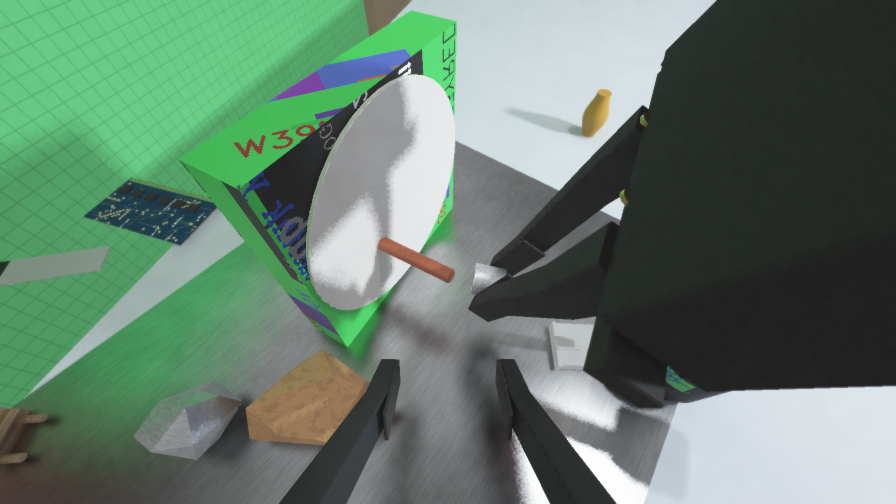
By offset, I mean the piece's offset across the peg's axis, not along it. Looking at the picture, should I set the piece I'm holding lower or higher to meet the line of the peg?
lower

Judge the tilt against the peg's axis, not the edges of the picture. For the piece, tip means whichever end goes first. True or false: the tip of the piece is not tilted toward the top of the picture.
True

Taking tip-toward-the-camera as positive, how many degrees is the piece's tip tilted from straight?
13 degrees

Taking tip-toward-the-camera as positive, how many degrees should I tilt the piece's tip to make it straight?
-13 degrees
